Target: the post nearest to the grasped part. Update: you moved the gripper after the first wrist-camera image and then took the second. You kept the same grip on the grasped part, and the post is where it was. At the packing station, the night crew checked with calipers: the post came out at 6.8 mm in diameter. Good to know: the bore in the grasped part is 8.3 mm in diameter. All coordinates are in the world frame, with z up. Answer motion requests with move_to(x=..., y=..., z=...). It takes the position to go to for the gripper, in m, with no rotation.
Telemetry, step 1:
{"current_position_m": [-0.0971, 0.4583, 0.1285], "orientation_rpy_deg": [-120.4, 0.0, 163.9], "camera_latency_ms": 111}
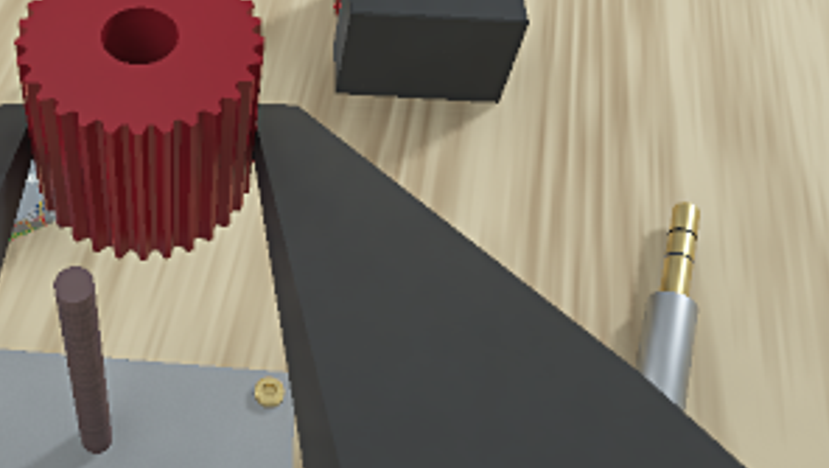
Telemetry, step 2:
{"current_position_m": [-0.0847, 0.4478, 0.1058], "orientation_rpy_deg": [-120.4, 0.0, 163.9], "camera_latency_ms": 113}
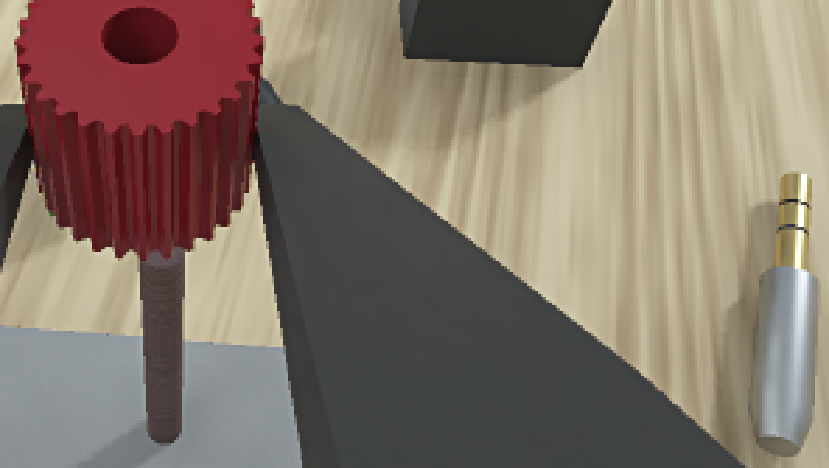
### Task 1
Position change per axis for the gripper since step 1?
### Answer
[0.0124, -0.0105, -0.0227]
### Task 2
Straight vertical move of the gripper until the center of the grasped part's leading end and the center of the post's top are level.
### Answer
move_to(x=-0.0847, y=0.4478, z=0.0803)
